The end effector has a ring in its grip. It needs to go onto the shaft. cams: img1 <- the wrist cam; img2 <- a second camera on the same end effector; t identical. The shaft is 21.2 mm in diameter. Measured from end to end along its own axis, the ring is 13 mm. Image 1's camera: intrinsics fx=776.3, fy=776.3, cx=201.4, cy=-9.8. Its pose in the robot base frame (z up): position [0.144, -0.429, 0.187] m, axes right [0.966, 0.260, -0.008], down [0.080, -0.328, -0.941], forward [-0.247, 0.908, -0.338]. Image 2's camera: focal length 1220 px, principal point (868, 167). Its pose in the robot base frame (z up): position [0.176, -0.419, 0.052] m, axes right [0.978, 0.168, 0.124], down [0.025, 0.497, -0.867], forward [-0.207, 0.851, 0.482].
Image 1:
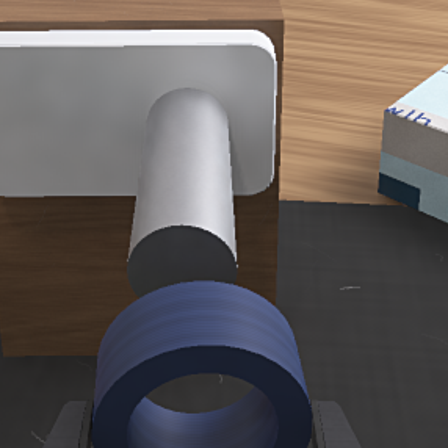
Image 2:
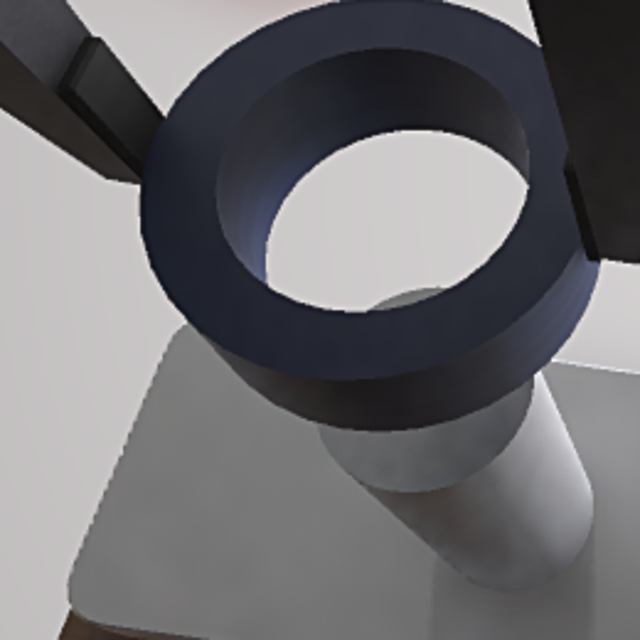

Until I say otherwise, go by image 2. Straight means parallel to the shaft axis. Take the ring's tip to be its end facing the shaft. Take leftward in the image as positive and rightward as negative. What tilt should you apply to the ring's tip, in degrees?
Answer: -3.7°
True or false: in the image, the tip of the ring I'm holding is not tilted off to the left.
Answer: False
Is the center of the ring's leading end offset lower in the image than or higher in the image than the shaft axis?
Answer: Higher
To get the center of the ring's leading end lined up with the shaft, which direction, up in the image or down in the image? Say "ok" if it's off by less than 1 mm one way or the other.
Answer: Down
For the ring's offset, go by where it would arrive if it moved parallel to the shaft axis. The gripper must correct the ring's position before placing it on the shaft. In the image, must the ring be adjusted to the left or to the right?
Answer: To the left
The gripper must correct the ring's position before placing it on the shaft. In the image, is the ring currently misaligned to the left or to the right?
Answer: To the right
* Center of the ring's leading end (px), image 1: (197, 361)
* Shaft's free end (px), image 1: (182, 271)
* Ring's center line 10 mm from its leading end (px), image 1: (201, 414)
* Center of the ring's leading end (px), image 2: (407, 244)
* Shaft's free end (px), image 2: (425, 385)
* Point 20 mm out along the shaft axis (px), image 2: (372, 311)
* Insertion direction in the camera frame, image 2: [-0.09, 0.47, 0.88]
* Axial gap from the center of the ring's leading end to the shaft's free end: 26.0 mm
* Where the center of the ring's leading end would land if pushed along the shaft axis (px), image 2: (468, 351)
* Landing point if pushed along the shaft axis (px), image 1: (198, 253)
